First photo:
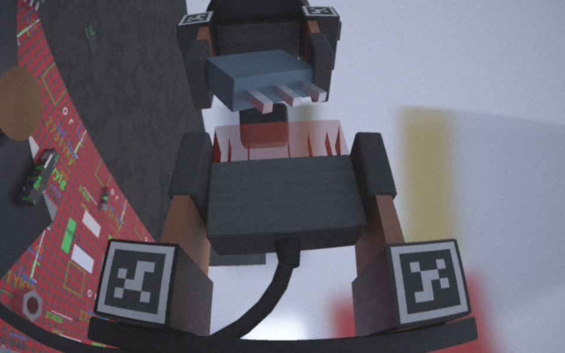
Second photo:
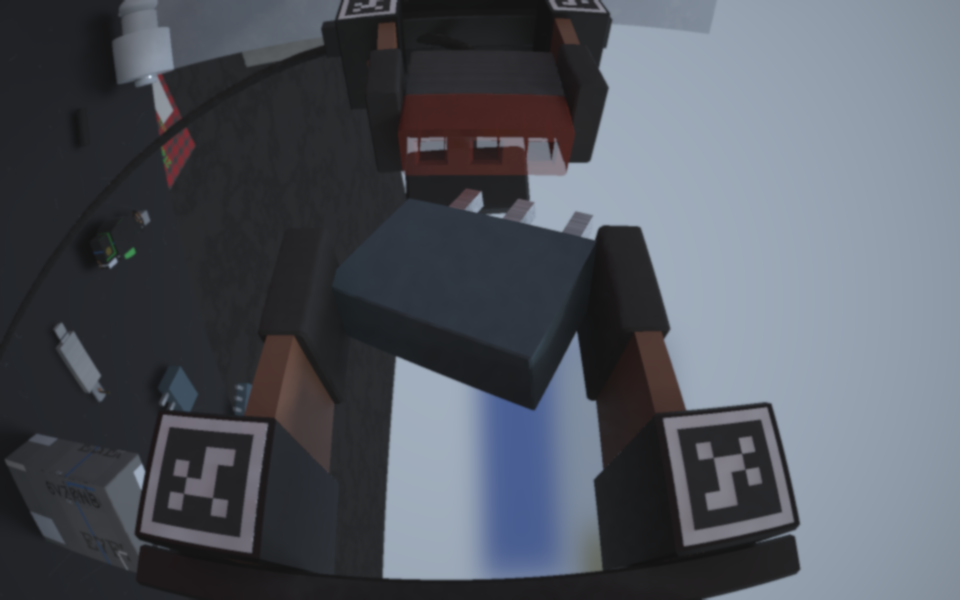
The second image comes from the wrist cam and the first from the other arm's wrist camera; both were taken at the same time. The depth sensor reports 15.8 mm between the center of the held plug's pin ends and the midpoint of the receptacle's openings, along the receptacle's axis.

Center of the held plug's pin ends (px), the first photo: (297, 102)
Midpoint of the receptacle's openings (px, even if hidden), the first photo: (278, 137)
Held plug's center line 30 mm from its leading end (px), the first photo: (253, 72)
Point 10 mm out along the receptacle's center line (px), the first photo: (276, 115)
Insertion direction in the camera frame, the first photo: [0.08, 0.82, -0.57]
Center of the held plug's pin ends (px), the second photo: (527, 208)
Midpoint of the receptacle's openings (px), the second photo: (486, 152)
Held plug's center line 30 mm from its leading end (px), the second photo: (448, 310)
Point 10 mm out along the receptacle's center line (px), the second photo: (487, 184)
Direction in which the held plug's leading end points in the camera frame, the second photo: [0.48, -0.66, 0.57]
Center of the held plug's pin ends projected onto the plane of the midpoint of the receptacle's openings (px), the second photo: (520, 155)
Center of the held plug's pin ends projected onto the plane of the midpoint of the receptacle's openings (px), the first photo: (302, 134)
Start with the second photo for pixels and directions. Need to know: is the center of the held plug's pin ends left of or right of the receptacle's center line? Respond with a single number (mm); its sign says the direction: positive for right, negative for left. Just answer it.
7.5
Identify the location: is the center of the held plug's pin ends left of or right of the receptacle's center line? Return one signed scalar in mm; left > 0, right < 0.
-7.5
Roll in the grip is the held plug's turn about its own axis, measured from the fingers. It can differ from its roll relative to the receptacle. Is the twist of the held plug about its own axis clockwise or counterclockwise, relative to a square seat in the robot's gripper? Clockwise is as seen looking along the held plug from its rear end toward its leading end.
Counterclockwise
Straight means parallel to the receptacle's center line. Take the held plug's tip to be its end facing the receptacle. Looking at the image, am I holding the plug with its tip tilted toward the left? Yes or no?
No
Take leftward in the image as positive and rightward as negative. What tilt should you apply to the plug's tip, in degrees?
29°
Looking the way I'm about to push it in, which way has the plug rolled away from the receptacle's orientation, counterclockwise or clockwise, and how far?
Counterclockwise, 12°.
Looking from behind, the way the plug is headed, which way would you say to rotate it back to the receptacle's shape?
Clockwise.
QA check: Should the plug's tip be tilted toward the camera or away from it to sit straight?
The tip should be tilted 13° toward the camera.
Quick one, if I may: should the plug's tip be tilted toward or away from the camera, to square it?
Toward
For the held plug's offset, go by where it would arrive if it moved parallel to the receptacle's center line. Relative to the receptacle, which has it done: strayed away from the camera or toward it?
away
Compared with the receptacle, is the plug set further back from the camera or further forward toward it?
Further back
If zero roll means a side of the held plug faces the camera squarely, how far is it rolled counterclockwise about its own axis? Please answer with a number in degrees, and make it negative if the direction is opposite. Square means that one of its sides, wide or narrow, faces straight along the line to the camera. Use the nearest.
33
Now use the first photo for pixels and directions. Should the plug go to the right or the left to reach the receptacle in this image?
The left
